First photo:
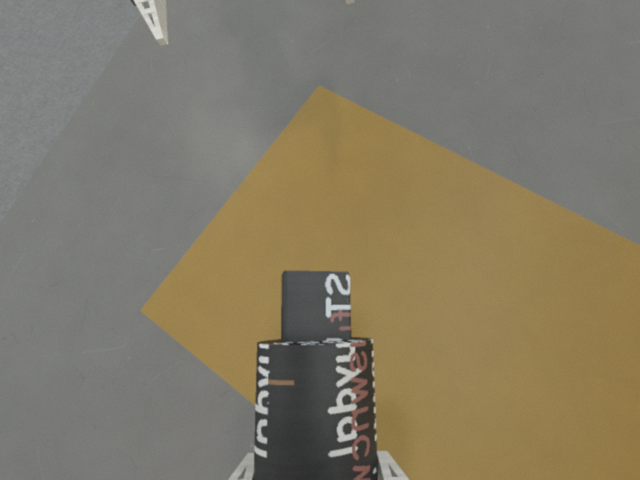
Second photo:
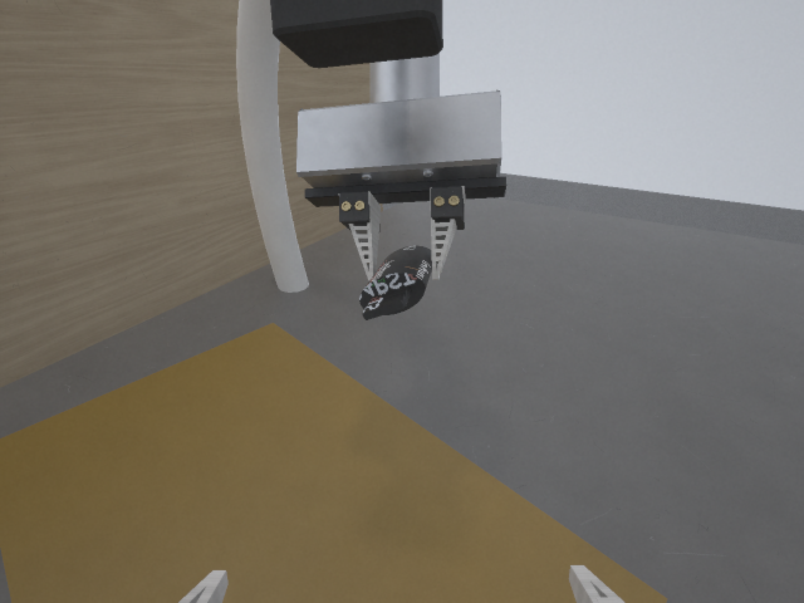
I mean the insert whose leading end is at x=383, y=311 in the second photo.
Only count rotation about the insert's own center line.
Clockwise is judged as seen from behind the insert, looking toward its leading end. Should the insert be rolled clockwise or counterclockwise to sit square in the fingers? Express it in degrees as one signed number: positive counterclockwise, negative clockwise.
18
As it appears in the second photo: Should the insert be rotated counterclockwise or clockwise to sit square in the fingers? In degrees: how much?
18 degrees clockwise
